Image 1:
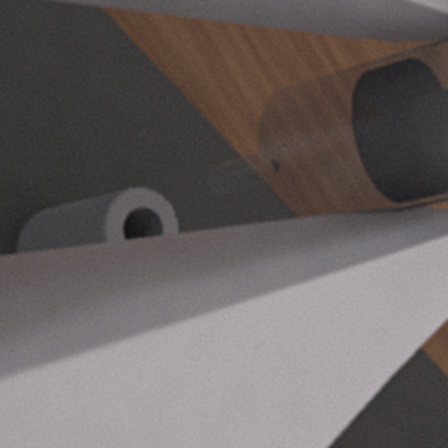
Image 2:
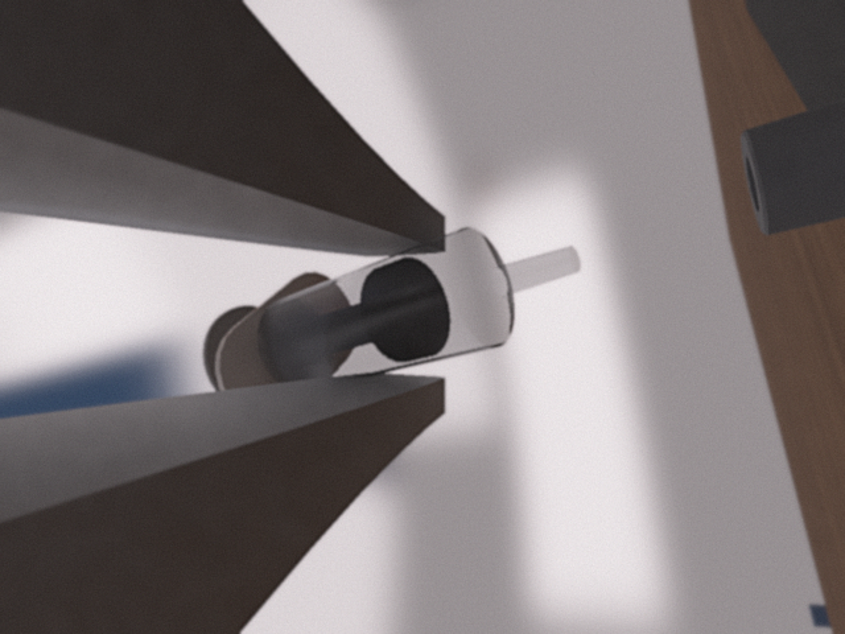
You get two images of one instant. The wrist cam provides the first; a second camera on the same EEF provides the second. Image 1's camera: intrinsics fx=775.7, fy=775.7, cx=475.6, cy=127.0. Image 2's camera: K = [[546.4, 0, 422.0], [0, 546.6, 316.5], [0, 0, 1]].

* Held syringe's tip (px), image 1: [217, 180]
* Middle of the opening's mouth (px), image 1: [143, 229]
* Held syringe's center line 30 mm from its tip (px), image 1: [393, 134]
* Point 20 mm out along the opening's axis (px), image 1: [227, 213]
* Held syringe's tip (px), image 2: [575, 258]
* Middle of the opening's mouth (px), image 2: [752, 184]
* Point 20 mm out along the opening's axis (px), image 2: [601, 224]
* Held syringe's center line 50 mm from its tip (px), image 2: [339, 330]
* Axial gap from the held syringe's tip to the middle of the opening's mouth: 23.9 mm
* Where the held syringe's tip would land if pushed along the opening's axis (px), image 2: [762, 212]
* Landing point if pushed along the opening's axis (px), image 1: [115, 203]
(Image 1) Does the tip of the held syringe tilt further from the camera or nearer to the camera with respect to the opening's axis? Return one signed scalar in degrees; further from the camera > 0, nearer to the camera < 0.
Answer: -8
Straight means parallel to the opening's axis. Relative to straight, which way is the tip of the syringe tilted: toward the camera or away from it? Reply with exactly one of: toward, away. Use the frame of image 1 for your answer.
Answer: toward
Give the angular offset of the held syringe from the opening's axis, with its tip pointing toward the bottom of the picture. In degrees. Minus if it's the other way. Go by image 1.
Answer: 1
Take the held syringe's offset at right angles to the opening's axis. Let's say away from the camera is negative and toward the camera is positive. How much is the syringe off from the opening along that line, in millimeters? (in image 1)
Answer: +4.2 mm
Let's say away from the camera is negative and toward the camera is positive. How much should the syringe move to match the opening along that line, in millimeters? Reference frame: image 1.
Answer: -4.2 mm
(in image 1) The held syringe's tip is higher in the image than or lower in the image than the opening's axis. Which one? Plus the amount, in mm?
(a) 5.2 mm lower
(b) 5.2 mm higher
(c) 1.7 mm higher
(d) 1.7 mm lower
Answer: b
